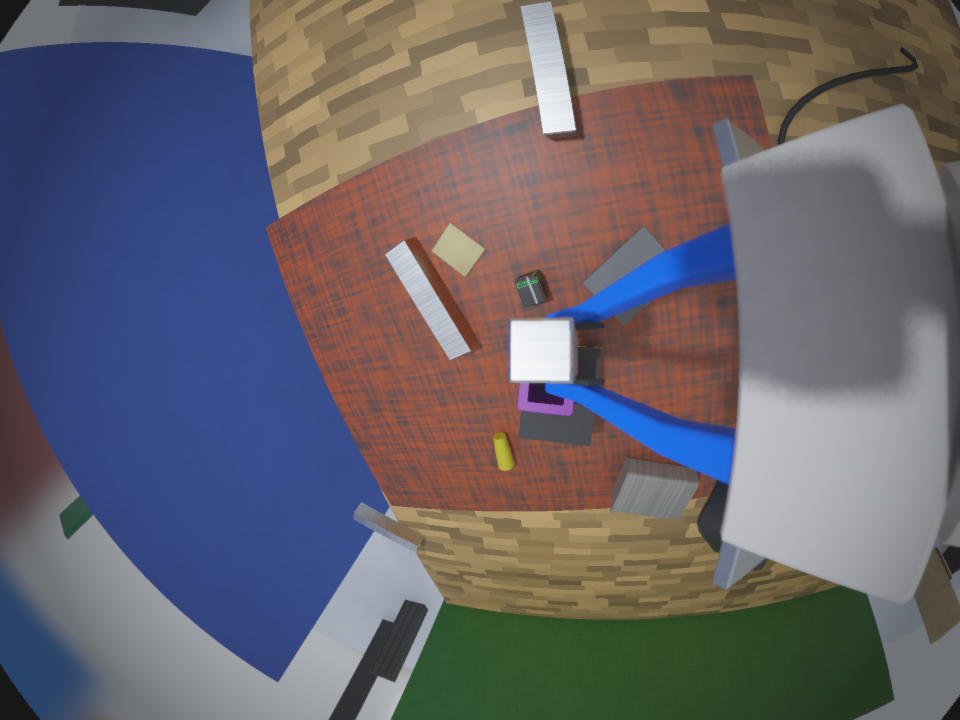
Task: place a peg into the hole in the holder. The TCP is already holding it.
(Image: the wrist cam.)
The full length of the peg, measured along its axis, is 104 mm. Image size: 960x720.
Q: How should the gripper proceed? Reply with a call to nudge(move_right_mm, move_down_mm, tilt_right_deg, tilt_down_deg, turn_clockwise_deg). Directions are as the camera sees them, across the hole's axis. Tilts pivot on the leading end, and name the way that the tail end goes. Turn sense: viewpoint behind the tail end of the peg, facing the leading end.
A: nudge(-9.2, 19.5, 0, 1, 5)

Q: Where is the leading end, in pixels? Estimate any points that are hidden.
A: (560, 355)

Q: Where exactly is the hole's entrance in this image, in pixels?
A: (547, 385)

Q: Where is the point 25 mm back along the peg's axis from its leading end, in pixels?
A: (557, 354)

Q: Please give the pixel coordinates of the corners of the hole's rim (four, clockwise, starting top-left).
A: (530, 365), (567, 368), (563, 405), (527, 401)

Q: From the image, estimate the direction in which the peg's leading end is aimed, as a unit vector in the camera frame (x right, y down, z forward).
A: [0.25, 0.02, 0.97]

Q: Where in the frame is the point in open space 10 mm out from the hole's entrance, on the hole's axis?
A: (545, 387)

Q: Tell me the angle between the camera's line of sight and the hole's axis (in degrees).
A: 7.5

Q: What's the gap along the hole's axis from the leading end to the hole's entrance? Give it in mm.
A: Can't tell exactly from nearly end-on: roughly 8 to 33 mm. A look from the side would help.

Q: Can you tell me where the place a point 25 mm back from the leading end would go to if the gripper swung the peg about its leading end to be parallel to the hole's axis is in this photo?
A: (557, 355)

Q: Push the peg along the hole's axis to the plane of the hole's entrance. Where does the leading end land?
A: (561, 355)
